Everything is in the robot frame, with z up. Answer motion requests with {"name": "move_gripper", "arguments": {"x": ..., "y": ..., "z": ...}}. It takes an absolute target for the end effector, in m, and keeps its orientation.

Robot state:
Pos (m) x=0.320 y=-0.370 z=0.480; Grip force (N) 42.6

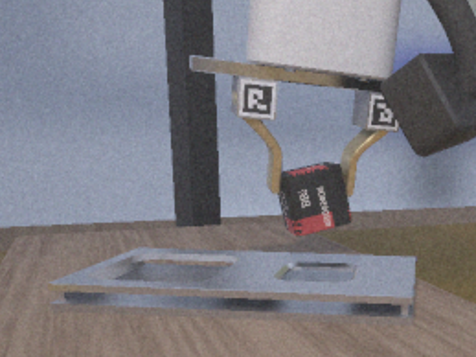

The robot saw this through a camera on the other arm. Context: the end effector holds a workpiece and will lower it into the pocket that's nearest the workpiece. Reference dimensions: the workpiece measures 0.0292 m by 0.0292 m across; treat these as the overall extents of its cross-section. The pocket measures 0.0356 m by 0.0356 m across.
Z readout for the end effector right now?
0.480 m
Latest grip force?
42.6 N
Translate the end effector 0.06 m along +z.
{"name": "move_gripper", "arguments": {"x": 0.320, "y": -0.370, "z": 0.540}}
